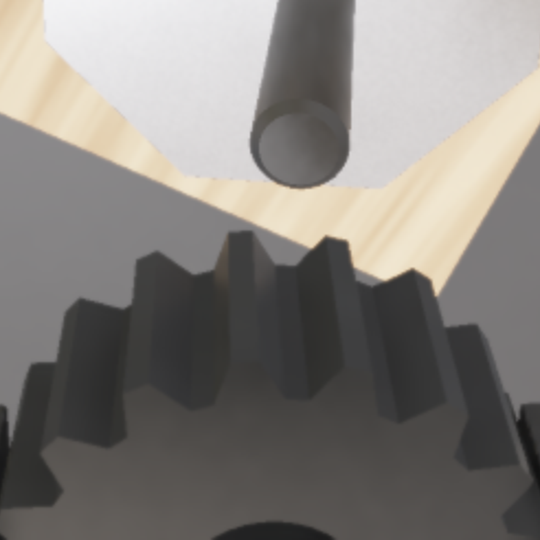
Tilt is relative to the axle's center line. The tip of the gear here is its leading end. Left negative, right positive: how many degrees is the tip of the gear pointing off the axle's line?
-6.8°

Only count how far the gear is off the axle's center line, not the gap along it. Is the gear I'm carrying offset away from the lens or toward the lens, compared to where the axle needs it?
It's offset toward the lens.

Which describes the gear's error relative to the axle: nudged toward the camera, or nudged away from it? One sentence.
It's nudged toward the camera.
